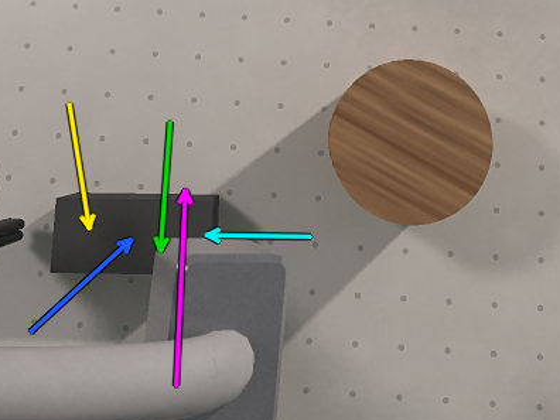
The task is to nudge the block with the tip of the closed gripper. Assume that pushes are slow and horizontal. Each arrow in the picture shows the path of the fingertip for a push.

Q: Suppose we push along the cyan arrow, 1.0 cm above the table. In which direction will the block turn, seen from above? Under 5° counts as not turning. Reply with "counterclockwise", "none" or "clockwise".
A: none
